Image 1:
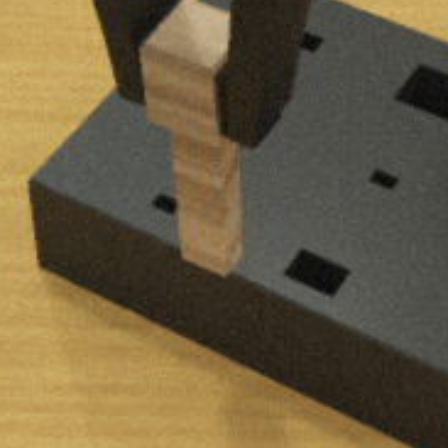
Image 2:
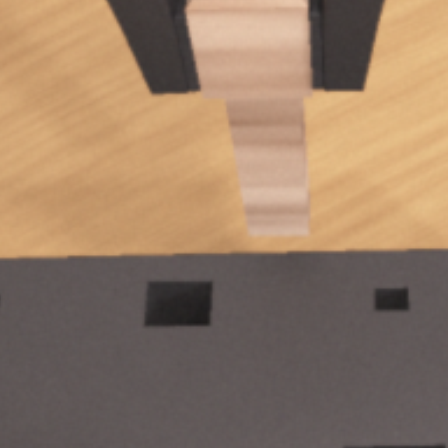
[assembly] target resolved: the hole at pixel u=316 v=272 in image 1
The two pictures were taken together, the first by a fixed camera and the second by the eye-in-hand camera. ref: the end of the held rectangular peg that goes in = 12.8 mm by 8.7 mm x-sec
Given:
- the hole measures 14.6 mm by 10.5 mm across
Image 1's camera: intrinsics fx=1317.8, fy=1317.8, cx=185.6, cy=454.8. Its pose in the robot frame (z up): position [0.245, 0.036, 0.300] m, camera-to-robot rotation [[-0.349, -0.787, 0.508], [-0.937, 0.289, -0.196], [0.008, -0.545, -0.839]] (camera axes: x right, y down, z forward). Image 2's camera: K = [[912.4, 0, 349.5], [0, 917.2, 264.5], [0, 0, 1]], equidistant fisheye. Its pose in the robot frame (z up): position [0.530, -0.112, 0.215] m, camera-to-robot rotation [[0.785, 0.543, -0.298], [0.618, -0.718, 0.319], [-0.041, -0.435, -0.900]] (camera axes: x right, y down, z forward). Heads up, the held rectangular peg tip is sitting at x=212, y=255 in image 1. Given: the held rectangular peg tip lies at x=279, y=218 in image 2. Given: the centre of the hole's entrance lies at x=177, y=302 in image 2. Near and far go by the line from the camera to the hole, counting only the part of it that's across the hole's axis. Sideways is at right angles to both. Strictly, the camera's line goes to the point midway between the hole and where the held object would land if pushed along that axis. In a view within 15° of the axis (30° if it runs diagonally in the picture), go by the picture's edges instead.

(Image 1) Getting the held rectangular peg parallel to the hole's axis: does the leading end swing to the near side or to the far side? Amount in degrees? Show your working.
Leading end at x=212, y=255
50 mm back along its center line: x=203, y=111
If it were straight, that would be at x=217, y=106
The difference has a component of 5.8 px to the near side
At about 3.11 px/mm, that's 5.8 / 3.11 = 1.9 mm
Its top leans asin(1.9 / 50) = 2° that way, so its leading end points to the far side
Final answer: 2° to the near side

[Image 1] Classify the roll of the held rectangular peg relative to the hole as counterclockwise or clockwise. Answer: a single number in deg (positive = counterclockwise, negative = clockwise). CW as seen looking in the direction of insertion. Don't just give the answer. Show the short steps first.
Across its leading end, its midline runs from x=191, y=246 to x=234, y=265
Matched to the hole, that would run from x=191, y=246 to x=234, y=265
So it's rolled about 0°
Final answer: 0

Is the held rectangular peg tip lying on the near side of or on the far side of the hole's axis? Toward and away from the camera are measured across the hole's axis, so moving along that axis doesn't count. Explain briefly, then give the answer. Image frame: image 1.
Image 1: leading end at x=212, y=255, hole at x=316, y=272
Image 2: leading end at x=279, y=218, hole at x=177, y=302
Let g be the gap along the axis, d the offset away from image 1's camera, and s the offset to the right in image 1
s ≈ -27.3 mm
In image 1 it looks 0.9 mm out along the axis: 0.66 g + 0.75 d + 0.04 s = 0.9
In image 2 it looks 5.7 mm out along the axis: 0.45 g - 0.89 d + 0.06 s = 5.7
Solving: g = 7.9 mm, d = -4.3 mm
Final answer: near side

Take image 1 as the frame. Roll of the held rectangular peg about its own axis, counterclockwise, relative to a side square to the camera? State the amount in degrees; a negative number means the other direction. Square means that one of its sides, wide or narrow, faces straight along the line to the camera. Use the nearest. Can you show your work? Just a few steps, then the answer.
Across its leading end, its midline runs from x=191, y=246 to x=234, y=265
Square to the camera, that would run from x=187, y=257 to x=237, y=254
So it's rolled about 33° clockwise
Final answer: -33
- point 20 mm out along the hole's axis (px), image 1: x=324, y=219
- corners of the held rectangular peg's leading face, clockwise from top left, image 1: x=199, y=235, x=242, y=253, x=225, y=276, x=182, y=258
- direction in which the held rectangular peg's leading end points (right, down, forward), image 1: [0.06, 0.52, 0.85]
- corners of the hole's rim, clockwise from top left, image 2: x=147, y=281, x=212, y=280, x=209, y=324, x=143, y=325
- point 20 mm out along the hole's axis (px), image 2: x=156, y=262
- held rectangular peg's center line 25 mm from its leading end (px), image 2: x=271, y=148
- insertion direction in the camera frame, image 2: [0.04, 0.43, 0.90]
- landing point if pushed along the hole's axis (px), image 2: x=283, y=236
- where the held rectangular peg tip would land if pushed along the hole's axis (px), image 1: x=211, y=276

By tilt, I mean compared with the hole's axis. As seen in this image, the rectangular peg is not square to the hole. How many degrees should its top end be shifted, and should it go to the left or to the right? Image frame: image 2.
3 degrees, to the left

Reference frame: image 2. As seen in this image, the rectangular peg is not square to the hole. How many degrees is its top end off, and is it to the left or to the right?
3 degrees, to the right

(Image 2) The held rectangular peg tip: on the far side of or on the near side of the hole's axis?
far side
